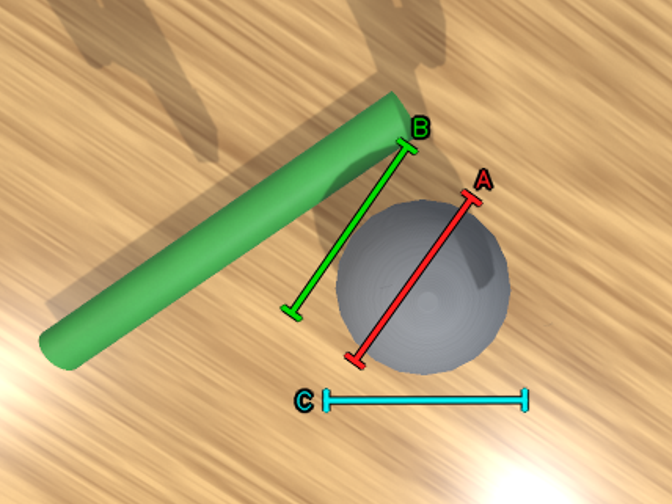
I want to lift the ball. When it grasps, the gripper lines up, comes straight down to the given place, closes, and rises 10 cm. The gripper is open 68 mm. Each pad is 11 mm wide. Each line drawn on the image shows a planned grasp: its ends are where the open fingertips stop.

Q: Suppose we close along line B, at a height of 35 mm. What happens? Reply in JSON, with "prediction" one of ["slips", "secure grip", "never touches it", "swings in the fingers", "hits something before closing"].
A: {"prediction": "slips"}
